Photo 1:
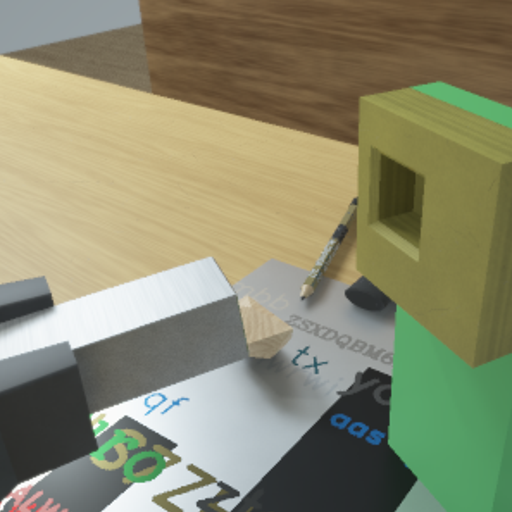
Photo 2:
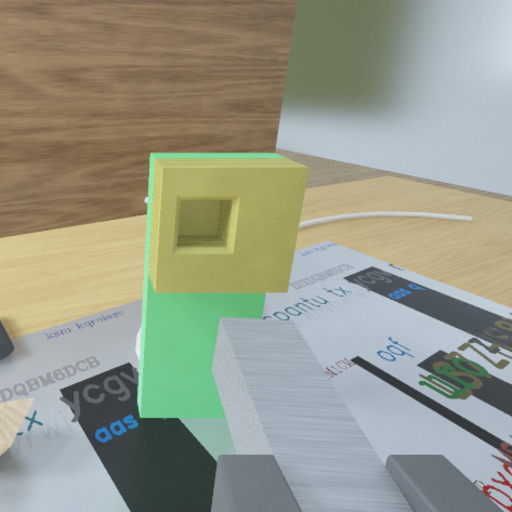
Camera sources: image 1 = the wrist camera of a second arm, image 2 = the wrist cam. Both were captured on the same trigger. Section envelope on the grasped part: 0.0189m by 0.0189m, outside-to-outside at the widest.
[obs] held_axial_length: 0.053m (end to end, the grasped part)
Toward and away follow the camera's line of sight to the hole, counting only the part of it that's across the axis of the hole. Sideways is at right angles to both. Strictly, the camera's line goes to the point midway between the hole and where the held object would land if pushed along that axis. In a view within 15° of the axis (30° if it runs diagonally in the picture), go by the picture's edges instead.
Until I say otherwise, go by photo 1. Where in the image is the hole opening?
[394, 202]
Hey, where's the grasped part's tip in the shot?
[231, 305]
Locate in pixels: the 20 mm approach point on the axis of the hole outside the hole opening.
[325, 220]
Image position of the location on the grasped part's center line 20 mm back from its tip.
[152, 332]
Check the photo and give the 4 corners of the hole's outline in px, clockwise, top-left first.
[374, 154], [419, 180], [414, 252], [372, 222]
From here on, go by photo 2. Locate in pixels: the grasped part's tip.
[250, 344]
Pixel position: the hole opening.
[205, 225]
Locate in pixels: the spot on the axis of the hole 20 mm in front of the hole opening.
[224, 248]
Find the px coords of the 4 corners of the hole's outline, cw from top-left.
[181, 201], [234, 201], [228, 249], [178, 249]
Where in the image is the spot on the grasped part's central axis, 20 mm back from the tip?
[279, 410]
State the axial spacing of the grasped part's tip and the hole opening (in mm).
46
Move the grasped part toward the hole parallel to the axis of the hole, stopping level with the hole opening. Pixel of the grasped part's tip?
[200, 265]
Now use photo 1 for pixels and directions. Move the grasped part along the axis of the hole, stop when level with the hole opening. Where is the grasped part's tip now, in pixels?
[389, 258]
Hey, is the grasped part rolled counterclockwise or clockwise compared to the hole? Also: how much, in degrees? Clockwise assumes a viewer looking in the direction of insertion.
0°
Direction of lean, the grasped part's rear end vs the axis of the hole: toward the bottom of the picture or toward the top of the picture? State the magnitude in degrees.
2° down
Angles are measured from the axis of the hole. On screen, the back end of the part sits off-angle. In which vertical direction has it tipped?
Down
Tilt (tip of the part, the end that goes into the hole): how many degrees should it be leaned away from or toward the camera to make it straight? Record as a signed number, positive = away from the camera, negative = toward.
7°
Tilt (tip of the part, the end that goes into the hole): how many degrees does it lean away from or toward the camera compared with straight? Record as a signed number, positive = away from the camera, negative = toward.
-7°
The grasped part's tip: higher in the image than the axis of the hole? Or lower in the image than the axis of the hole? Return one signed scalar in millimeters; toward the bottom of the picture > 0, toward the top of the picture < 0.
14
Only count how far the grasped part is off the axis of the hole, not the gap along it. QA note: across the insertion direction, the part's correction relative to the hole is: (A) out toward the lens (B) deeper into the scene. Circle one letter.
A
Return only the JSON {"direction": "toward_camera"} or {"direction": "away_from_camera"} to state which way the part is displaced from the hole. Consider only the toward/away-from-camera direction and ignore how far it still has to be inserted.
{"direction": "away_from_camera"}
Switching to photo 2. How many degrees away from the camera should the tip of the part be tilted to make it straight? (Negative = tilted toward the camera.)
2°
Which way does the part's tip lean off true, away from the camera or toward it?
Toward
